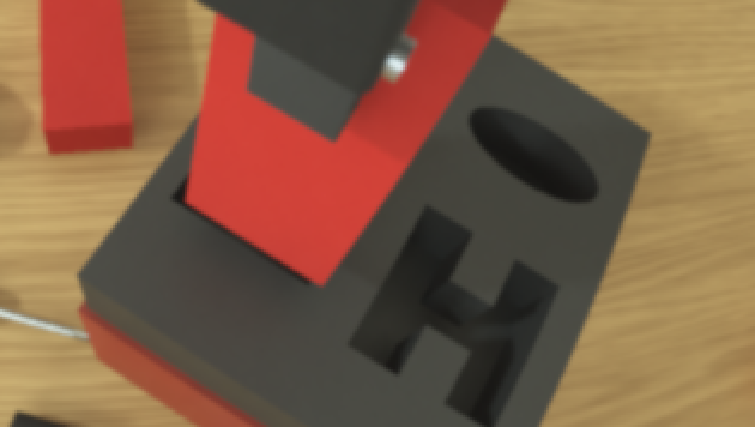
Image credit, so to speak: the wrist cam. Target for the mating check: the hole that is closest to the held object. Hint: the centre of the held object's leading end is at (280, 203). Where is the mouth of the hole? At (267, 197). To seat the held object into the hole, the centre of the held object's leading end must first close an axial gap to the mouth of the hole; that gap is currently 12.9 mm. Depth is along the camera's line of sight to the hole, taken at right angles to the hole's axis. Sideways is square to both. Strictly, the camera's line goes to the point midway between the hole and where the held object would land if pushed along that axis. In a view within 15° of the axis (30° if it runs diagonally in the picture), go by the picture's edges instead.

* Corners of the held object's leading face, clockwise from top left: (241, 125), (370, 203), (321, 286), (185, 201)
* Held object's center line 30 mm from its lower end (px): (304, 146)
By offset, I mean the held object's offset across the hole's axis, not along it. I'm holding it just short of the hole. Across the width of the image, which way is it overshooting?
To the right.
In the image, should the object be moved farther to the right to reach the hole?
No
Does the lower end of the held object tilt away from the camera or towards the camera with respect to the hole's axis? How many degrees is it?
Towards, 3 degrees
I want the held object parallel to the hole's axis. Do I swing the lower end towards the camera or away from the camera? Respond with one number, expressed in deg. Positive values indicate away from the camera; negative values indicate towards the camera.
3
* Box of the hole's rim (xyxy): [169, 115, 362, 285]
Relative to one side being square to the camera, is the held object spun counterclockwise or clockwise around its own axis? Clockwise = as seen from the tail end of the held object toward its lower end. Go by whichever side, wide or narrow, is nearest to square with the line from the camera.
Clockwise
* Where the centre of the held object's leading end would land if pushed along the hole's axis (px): (272, 220)
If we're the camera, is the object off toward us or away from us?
toward us
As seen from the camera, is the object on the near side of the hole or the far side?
near
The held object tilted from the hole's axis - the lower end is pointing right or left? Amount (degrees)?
0 degrees
